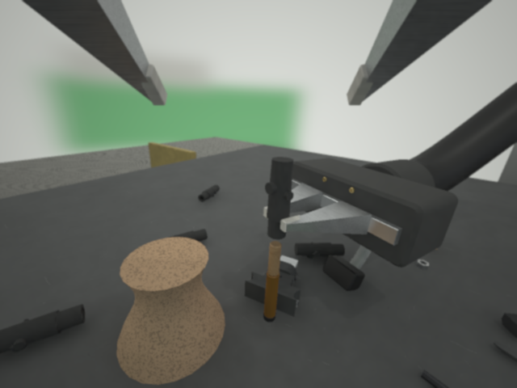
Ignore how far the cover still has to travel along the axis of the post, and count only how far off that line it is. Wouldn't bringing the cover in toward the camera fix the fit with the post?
Yes
